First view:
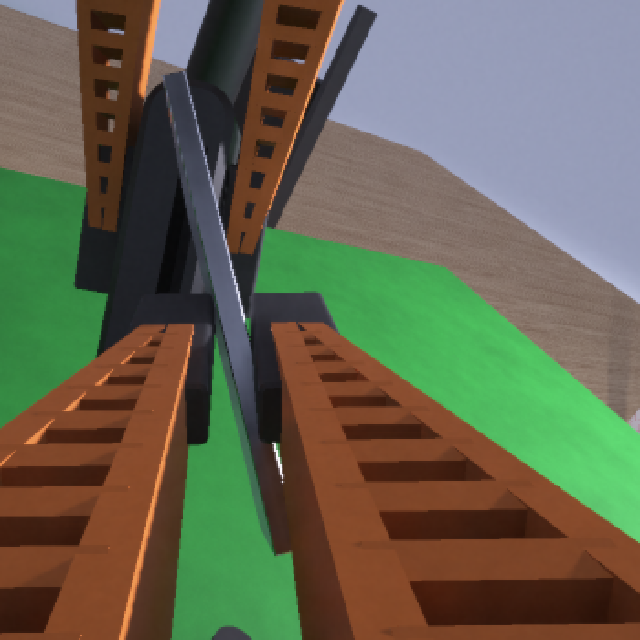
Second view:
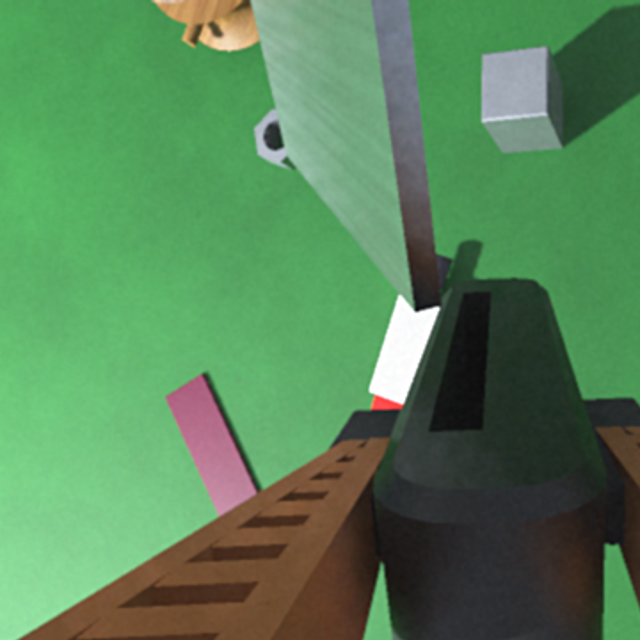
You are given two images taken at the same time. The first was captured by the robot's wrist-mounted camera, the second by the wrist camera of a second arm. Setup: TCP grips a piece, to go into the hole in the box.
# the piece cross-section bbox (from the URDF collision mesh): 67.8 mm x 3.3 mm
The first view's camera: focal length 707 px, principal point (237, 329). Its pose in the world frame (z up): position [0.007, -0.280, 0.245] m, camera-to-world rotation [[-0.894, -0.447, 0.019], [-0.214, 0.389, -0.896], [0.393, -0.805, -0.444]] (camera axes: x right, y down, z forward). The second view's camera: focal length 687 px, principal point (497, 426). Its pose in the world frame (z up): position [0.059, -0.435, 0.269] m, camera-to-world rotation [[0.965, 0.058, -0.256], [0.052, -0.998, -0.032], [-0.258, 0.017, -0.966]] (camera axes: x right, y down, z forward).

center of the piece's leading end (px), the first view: (229, 359)
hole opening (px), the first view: (166, 296)
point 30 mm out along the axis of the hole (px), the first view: (142, 300)
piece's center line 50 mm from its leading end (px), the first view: (226, 300)
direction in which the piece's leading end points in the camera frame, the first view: [0.00, 0.20, 0.98]
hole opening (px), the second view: (469, 339)
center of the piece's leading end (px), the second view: (346, 214)
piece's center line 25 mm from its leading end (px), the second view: (310, 22)
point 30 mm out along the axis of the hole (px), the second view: (456, 114)
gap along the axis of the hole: 17.5 mm
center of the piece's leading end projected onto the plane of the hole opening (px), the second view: (360, 328)
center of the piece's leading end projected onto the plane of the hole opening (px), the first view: (234, 350)

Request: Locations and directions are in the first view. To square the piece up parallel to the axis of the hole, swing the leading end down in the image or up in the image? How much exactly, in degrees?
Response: up, 16 deg

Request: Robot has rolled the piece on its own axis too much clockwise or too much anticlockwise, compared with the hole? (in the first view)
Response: anticlockwise

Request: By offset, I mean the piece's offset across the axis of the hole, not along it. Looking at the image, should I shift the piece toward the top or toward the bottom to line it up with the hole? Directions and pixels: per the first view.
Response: Shift it toward the top of the image.

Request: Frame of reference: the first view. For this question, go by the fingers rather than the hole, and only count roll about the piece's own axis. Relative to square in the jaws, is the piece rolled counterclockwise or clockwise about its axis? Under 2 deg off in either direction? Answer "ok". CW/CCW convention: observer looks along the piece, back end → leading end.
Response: counterclockwise

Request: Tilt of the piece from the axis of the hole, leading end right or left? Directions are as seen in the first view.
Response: left

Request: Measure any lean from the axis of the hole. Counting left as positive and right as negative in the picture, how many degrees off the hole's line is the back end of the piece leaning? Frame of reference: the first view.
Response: -3°

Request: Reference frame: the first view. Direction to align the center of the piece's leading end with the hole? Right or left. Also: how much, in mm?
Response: left, 15.6 mm

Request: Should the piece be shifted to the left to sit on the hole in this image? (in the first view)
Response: Yes

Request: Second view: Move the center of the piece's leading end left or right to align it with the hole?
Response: right

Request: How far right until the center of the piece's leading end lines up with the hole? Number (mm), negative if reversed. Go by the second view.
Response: 16.4

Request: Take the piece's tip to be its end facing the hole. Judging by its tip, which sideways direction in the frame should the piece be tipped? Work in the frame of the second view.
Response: Left
